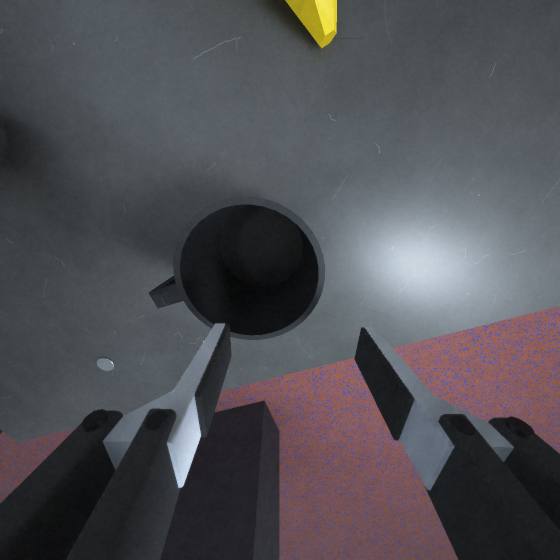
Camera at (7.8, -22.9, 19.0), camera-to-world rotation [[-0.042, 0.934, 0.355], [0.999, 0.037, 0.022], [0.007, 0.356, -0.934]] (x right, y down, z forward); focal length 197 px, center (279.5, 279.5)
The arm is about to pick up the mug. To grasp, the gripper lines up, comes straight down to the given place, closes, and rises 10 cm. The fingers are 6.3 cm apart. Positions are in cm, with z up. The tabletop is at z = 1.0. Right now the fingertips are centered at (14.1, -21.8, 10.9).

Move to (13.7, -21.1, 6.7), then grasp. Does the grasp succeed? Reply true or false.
true

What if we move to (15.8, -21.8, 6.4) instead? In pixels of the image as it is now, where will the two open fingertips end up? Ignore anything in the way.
(245, 319) and (330, 321)

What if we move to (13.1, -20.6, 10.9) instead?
(254, 322) and (385, 326)

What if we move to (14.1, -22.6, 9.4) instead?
(223, 322) and (333, 325)

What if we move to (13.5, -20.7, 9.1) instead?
(257, 311) and (365, 314)
